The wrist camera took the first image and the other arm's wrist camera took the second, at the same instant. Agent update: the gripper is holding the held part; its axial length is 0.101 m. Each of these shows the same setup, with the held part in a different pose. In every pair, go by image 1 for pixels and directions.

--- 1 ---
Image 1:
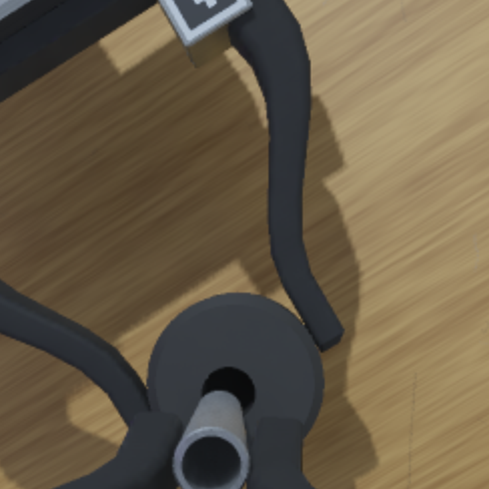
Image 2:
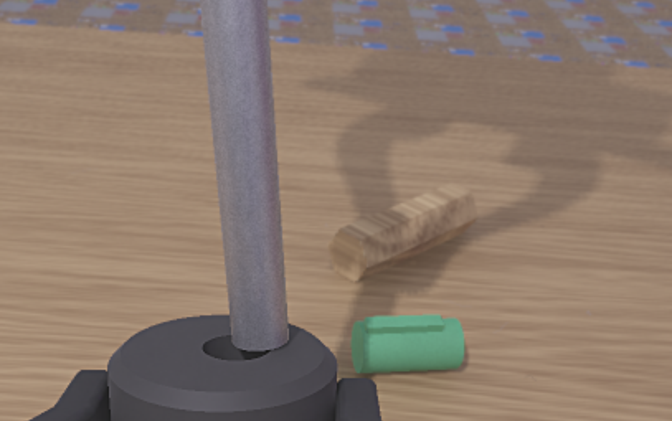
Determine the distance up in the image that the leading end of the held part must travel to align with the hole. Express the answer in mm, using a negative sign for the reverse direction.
+5

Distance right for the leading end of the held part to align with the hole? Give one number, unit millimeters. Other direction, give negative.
+2

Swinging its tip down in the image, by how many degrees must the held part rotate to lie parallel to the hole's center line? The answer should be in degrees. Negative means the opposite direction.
-3.9
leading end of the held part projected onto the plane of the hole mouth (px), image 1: x=219, y=413
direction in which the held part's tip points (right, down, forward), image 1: [-0.04, -0.09, 0.99]

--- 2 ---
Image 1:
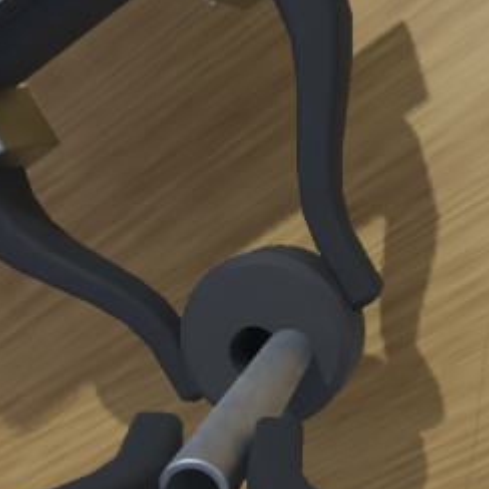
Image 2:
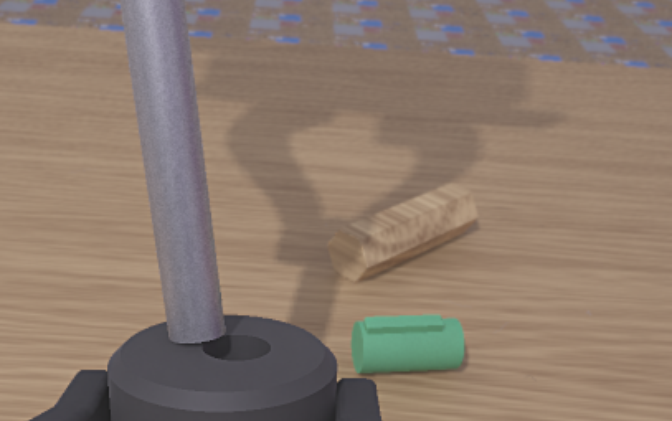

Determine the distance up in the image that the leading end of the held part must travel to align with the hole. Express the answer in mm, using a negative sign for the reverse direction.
-1

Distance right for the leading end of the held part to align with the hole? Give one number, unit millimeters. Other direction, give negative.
-9
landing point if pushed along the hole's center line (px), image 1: x=289, y=351
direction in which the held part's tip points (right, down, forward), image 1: [0.15, -0.28, 0.95]

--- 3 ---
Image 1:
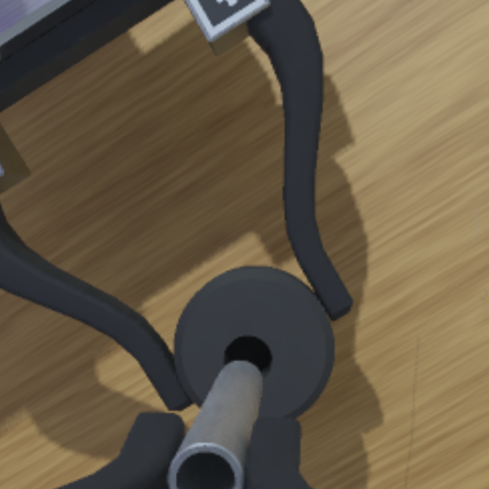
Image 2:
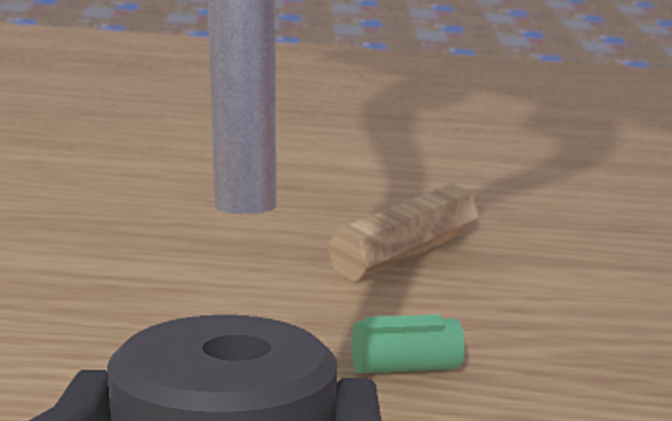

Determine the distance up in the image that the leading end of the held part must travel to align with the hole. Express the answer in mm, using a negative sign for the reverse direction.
+2

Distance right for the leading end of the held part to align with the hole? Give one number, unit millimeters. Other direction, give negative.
+1

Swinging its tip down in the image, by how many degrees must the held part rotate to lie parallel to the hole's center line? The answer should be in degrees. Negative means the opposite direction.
-1.8
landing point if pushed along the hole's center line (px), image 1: x=244, y=366
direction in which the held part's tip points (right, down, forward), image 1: [0.02, -0.19, 0.98]

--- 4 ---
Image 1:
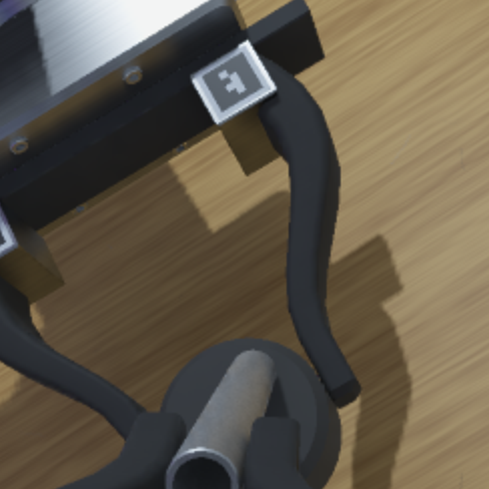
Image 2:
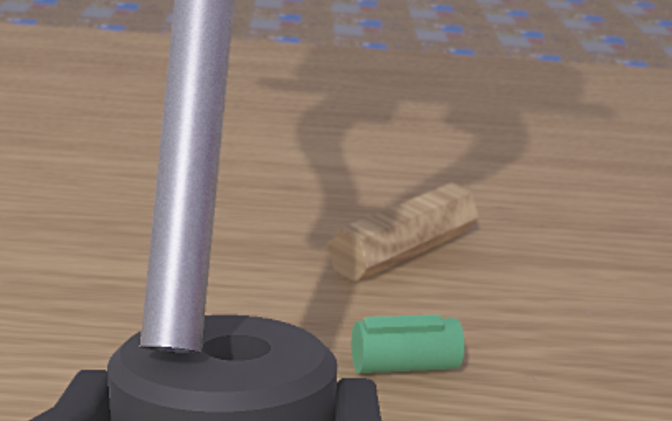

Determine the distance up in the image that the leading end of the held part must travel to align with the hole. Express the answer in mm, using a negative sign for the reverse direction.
-13

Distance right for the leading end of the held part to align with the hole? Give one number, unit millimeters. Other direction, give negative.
-6

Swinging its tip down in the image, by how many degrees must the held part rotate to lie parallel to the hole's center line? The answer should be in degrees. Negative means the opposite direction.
+26.2
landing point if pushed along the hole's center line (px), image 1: x=256, y=376
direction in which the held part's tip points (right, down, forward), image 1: [0.05, -0.22, 0.97]

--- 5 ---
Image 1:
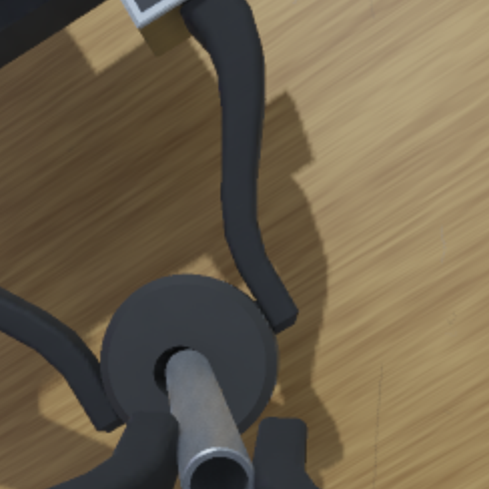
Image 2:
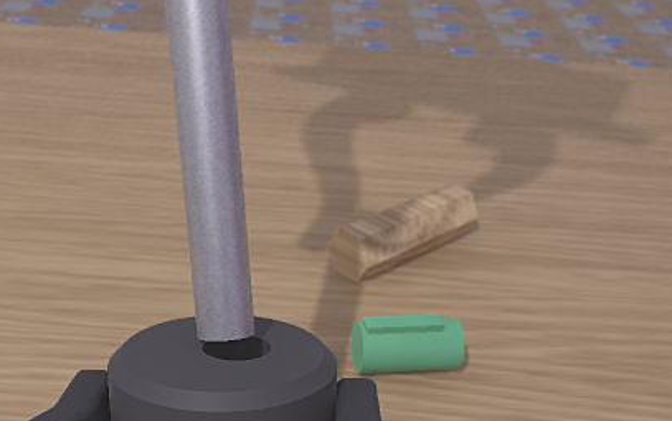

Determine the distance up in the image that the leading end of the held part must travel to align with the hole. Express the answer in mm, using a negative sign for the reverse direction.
0

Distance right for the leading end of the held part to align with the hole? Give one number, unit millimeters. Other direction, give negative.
-2

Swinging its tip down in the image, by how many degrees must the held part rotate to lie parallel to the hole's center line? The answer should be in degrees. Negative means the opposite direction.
+5.8
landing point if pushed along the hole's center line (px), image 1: x=189, y=372
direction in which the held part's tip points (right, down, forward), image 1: [-0.12, -0.22, 0.97]

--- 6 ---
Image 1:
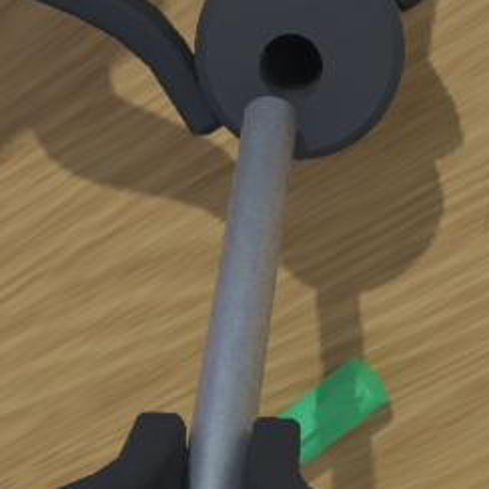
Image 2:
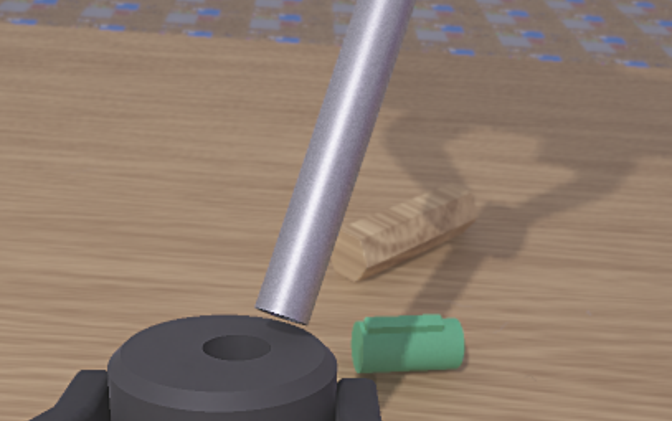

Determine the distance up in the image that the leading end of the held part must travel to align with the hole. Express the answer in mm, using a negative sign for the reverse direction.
+9

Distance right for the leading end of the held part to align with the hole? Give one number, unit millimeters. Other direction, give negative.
+4

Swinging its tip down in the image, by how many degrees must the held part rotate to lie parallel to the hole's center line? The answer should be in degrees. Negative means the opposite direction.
+29.1
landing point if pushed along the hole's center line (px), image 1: x=272, y=113
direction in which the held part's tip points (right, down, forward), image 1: [0.10, -0.84, 0.53]
